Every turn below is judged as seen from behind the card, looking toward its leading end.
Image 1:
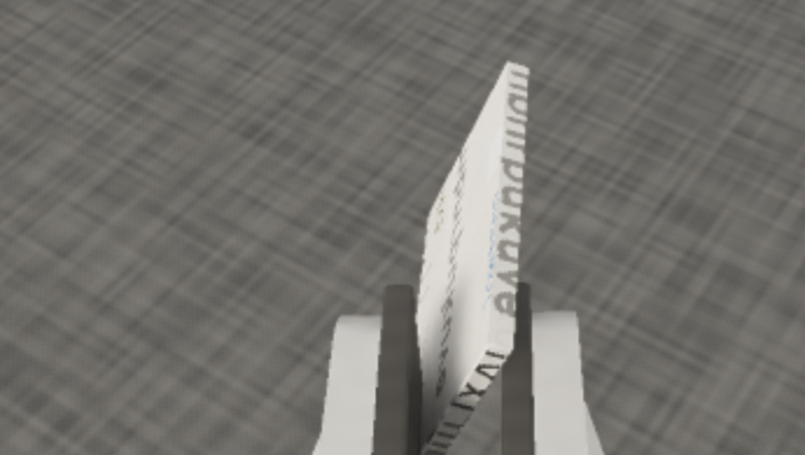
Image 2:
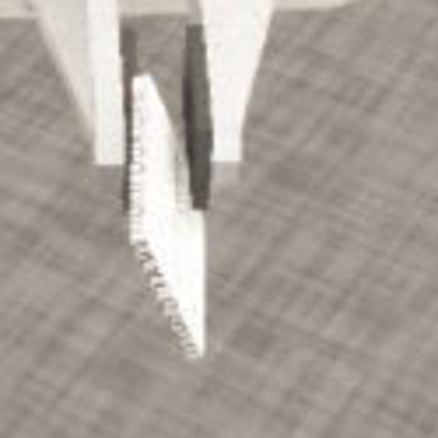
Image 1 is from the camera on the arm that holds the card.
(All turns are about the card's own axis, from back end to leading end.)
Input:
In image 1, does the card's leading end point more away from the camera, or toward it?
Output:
Away
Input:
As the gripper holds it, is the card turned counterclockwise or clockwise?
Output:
Clockwise
